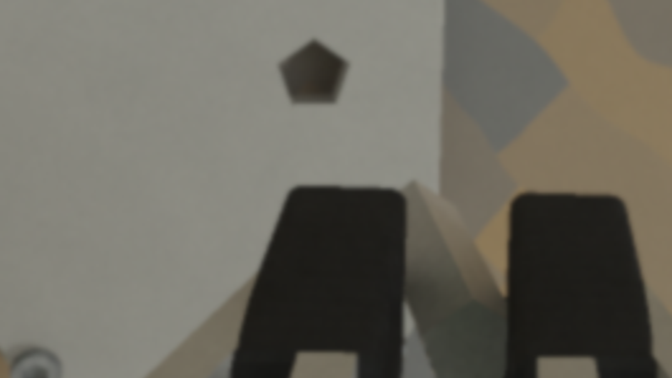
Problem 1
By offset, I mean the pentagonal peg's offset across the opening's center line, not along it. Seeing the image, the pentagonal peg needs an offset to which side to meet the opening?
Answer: The left
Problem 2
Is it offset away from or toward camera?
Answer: Away
